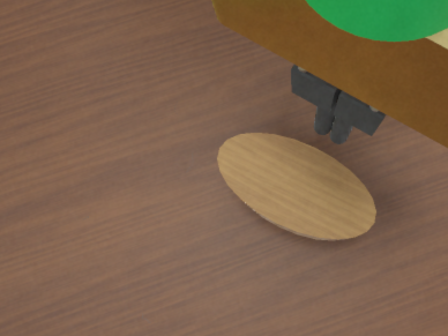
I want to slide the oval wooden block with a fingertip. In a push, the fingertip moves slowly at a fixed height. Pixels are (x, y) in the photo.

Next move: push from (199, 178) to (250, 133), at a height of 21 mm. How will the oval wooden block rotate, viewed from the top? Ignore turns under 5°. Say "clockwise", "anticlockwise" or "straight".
clockwise
